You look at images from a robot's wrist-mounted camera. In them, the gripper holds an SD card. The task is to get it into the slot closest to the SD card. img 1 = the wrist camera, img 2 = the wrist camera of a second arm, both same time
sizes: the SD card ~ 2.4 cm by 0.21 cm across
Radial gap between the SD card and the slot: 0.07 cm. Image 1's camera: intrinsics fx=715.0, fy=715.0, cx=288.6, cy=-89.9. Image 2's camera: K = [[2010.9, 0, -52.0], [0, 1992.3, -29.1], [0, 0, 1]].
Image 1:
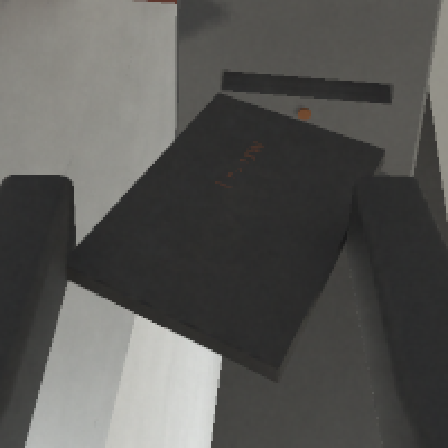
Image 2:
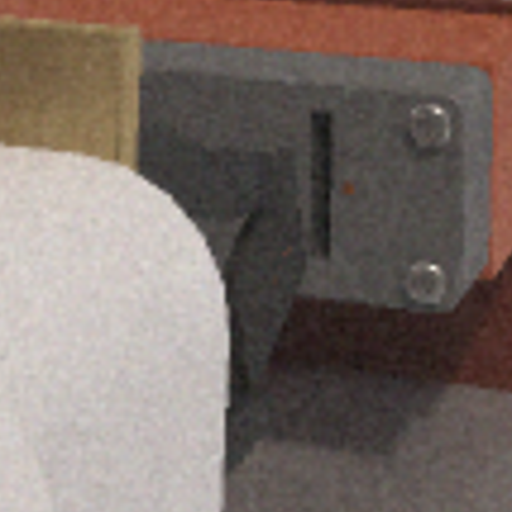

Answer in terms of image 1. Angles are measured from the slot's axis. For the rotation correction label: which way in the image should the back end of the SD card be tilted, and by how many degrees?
Right, 22°
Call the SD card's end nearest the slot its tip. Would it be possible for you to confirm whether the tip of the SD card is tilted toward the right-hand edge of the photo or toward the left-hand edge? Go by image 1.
It is tilted toward the right-hand edge.
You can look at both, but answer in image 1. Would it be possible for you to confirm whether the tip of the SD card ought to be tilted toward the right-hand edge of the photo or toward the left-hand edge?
It ought to be tilted toward the left-hand edge.
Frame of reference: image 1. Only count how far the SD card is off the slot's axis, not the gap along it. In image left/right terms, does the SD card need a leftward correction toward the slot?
No
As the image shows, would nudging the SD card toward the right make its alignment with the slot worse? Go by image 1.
No
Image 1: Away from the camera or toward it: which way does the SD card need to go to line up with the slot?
away
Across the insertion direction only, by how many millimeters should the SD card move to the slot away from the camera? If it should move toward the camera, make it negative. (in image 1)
+1.4 mm
